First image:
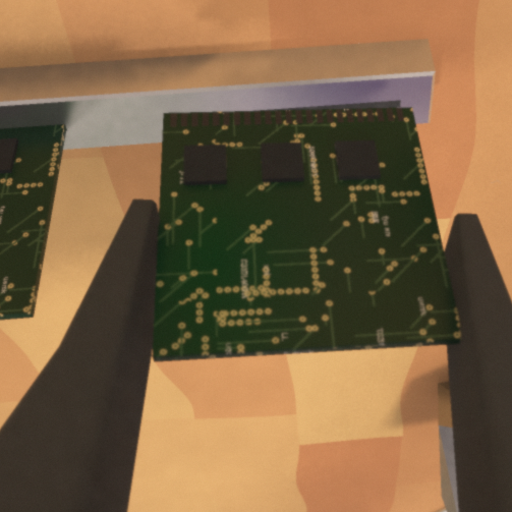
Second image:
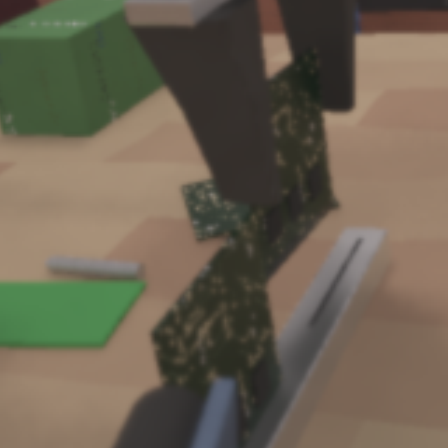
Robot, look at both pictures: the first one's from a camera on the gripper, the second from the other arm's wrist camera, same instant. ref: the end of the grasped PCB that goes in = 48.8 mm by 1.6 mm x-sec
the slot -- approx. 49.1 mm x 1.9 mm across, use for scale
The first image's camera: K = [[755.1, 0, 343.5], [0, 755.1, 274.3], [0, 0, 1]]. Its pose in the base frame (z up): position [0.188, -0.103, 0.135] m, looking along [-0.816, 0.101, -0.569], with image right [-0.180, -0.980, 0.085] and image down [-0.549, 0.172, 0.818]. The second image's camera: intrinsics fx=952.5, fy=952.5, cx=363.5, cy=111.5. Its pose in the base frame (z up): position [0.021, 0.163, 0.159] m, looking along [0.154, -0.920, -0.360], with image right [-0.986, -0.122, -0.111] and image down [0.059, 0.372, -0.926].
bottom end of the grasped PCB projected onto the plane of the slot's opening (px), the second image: (305, 275)
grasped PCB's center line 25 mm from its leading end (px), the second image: (290, 166)

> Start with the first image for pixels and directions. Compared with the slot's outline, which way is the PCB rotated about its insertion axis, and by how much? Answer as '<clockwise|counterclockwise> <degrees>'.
clockwise 5

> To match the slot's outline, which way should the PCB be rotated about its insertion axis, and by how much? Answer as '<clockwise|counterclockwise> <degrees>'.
counterclockwise 5
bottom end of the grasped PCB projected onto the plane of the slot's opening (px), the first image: (287, 73)
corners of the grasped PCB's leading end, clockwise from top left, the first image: (166, 112), (409, 106), (408, 112), (167, 118)
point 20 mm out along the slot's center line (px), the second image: (329, 219)
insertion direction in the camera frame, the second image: [0.11, 0.93, 0.36]
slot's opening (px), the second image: (337, 278)
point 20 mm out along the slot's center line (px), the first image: (292, 180)

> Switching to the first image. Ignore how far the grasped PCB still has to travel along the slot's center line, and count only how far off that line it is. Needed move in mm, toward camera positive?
-10.4 mm

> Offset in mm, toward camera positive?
10.4 mm

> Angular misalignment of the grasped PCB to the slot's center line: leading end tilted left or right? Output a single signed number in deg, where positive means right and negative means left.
-1
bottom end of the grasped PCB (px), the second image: (300, 242)
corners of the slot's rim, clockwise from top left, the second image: (357, 238), (363, 238), (313, 325), (307, 325)
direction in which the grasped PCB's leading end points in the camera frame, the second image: [0.10, 0.93, 0.35]
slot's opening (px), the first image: (288, 111)
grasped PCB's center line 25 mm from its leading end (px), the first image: (298, 210)
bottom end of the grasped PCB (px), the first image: (290, 112)
